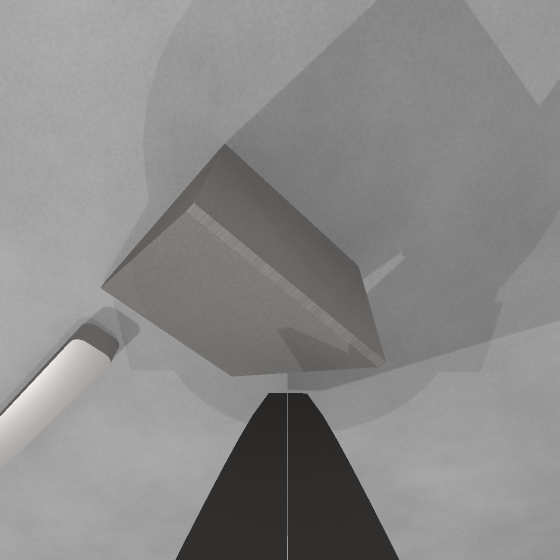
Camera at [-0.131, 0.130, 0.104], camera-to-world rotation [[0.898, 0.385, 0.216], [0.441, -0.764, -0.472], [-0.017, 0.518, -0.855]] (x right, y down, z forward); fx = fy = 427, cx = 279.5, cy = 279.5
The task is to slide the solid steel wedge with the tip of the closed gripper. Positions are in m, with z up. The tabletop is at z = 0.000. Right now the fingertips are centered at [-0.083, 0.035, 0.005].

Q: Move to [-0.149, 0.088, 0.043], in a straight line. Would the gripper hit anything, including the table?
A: Yes
